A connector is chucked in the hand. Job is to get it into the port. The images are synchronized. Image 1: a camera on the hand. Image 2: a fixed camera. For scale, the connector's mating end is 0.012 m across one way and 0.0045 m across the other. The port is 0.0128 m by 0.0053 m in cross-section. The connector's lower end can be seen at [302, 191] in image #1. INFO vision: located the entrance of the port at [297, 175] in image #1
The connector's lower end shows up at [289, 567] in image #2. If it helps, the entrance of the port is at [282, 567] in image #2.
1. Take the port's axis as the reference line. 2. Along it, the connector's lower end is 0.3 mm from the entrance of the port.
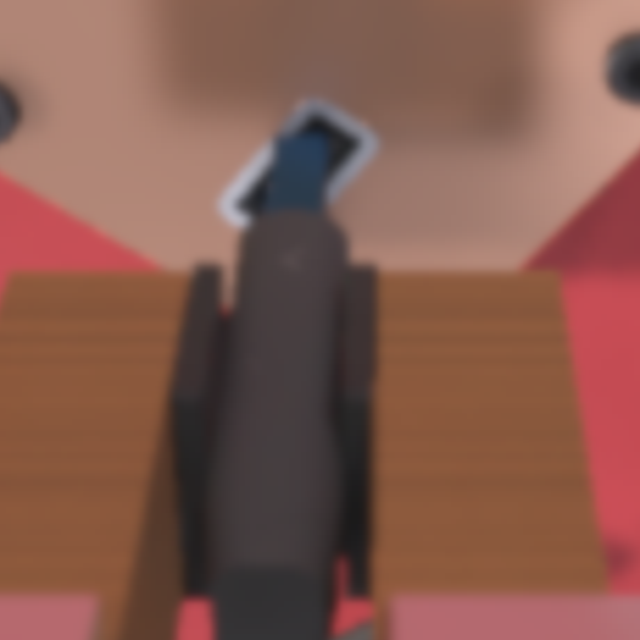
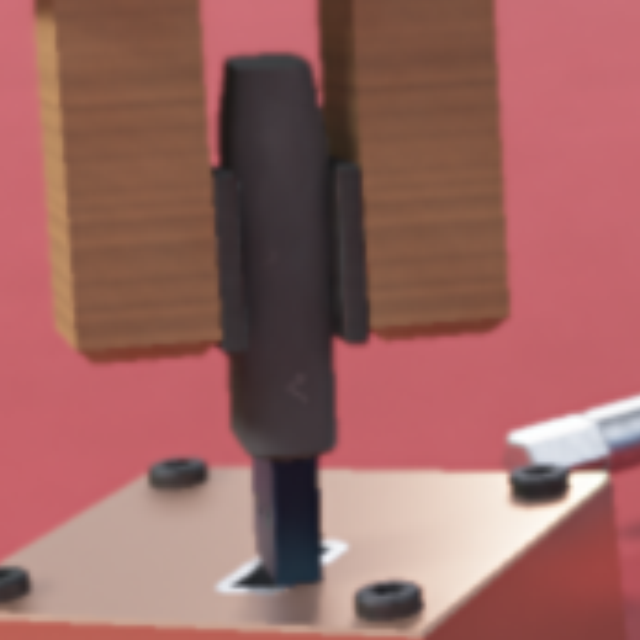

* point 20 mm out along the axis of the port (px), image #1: [266, 324]
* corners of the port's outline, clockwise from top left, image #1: [314, 108], [366, 141], [281, 238], [230, 207]
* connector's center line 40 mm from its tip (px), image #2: [270, 140]
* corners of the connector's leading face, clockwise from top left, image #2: [254, 552], [301, 548], [325, 583], [276, 588]
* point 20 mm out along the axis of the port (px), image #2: [258, 359]
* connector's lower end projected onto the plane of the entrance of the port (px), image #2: [289, 570]
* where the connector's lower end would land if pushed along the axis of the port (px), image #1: [303, 189]
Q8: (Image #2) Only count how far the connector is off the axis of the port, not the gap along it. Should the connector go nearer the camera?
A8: No
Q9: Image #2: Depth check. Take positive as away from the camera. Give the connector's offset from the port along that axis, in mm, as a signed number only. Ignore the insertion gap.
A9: -1.4
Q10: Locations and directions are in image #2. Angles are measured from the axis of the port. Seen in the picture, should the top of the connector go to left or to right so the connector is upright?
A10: left
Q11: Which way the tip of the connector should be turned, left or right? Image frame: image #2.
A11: It should be turned to the right.
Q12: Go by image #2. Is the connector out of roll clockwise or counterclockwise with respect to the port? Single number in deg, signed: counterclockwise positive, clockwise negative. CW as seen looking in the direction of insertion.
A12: 35.8
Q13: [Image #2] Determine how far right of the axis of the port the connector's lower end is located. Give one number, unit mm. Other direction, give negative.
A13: 0.6
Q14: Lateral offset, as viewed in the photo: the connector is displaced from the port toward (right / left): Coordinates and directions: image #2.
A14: Right
